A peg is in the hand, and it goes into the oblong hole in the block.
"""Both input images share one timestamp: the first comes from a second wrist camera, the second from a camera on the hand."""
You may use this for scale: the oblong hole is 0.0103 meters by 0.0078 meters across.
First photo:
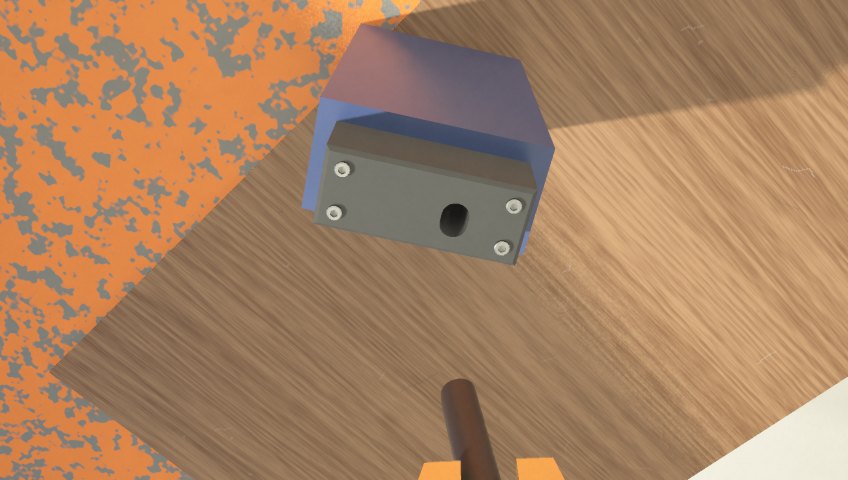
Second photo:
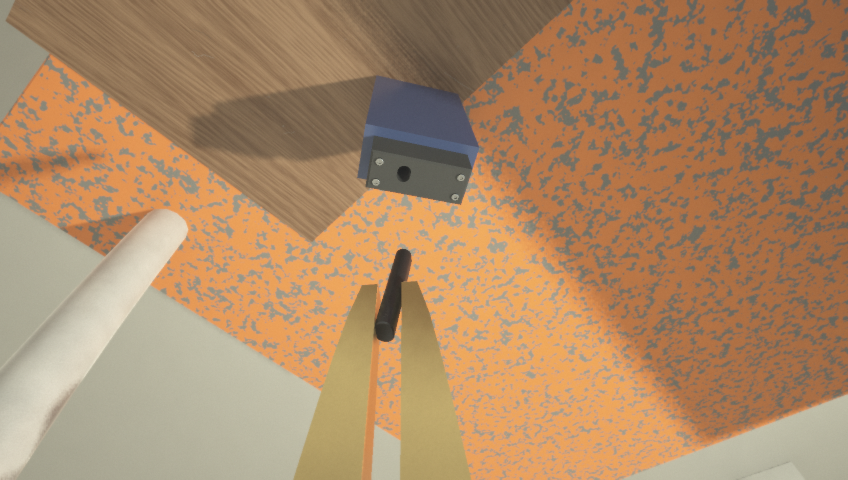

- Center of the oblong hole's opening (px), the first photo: [454, 220]
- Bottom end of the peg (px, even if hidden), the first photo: [458, 396]
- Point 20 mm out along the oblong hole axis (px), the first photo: [455, 251]
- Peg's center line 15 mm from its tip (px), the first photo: [472, 453]
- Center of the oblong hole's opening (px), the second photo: [403, 174]
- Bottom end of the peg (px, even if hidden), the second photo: [404, 257]
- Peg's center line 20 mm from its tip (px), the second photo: [396, 286]
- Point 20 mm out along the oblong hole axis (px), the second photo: [403, 190]
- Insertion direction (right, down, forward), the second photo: [-0.04, -0.56, 0.83]
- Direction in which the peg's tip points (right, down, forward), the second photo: [0.11, -0.52, 0.85]
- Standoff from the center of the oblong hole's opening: 81 mm
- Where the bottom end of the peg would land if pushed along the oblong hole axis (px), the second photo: [403, 173]
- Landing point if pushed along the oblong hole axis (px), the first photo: [454, 221]
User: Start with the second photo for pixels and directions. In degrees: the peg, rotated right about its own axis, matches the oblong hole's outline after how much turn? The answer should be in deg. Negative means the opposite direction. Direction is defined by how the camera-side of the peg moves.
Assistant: 16.5
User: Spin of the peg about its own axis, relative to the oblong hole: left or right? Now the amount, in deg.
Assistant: 16.5° left
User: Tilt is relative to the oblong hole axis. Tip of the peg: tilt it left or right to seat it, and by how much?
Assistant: Left by 8.5°
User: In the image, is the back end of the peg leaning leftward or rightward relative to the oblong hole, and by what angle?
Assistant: Leftward, 8.5°
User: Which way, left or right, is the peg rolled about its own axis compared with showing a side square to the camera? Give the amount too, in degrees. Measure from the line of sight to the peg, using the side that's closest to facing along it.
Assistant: 17.1° left
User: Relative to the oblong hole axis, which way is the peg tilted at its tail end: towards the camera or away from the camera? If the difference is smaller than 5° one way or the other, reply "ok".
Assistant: ok
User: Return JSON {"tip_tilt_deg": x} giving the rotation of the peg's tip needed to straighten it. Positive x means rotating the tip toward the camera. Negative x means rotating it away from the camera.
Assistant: {"tip_tilt_deg": 2.7}
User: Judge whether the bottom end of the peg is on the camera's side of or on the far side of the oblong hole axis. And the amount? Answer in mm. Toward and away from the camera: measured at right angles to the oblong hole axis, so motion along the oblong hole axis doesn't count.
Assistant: 0 mm
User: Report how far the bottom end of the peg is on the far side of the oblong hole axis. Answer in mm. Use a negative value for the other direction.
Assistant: 0
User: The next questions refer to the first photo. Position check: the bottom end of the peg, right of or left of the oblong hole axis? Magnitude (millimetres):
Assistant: 0 mm
